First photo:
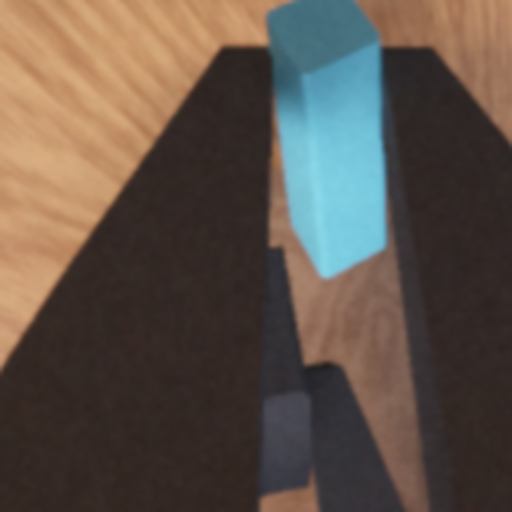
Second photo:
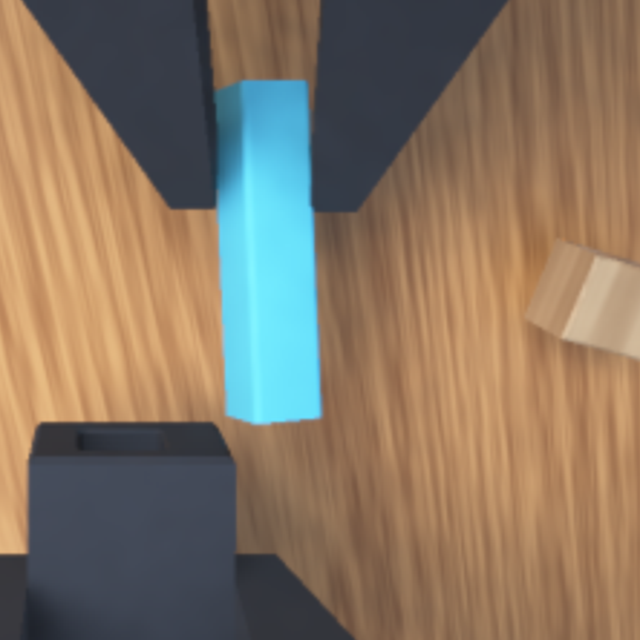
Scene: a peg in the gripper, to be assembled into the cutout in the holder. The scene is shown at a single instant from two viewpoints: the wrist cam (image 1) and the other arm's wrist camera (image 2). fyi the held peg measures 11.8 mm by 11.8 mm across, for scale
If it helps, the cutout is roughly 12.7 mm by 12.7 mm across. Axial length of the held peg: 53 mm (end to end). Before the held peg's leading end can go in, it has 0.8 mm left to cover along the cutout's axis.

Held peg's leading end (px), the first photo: [338, 231]
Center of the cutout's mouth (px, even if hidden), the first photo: [194, 340]
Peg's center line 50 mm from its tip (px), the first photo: [322, 39]
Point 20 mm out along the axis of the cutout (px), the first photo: [185, 285]
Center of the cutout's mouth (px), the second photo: [121, 439]
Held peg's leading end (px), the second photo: [273, 415]
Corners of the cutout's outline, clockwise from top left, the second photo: [79, 429], [161, 429], [166, 450], [78, 450]
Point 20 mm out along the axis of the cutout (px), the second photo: [121, 306]
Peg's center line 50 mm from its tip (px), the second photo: [260, 104]
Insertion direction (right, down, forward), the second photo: [0.00, 0.99, 0.11]
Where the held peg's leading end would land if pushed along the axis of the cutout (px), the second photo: [273, 420]
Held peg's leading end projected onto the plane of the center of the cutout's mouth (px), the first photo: [338, 233]

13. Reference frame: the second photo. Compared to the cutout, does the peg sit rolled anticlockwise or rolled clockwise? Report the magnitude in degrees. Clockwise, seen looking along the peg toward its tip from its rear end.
Anticlockwise, 18°

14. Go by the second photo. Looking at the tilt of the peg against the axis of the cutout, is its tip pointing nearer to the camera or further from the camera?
Nearer

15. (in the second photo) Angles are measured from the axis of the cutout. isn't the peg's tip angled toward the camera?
yes

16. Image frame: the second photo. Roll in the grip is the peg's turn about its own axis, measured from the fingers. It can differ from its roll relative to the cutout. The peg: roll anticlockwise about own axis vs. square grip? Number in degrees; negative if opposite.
28

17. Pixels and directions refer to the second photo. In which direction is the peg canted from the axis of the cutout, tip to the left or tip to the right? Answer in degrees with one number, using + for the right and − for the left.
3

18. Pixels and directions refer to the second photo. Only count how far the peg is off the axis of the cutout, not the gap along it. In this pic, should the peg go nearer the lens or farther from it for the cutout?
Nearer

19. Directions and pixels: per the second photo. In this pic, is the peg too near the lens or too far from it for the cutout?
Too far

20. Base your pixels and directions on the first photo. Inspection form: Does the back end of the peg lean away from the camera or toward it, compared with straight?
The back end leans 4° away from the camera.
